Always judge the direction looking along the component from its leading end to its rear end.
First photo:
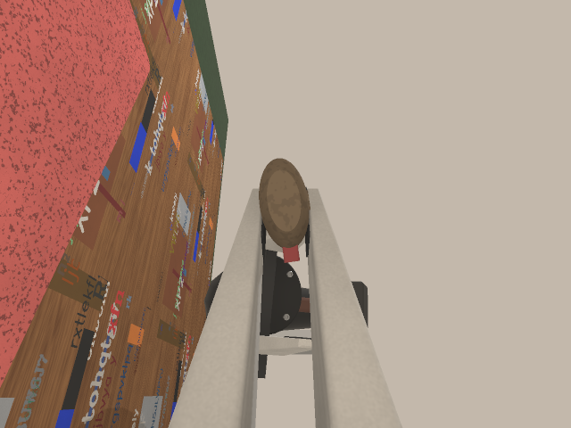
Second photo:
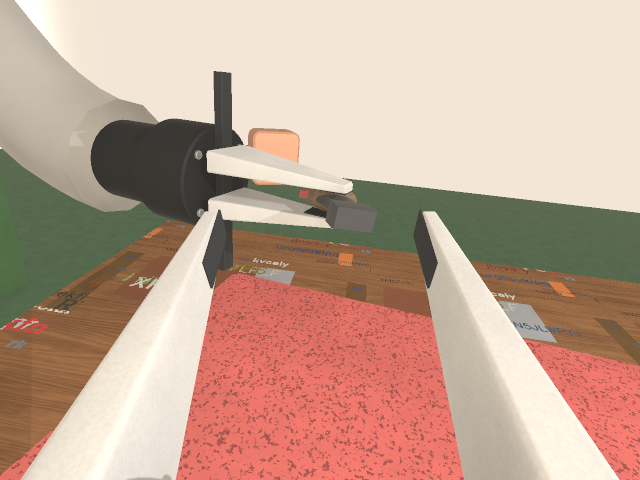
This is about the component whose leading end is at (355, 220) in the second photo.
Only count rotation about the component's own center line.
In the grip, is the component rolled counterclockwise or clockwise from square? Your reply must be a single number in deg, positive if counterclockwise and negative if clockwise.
-8
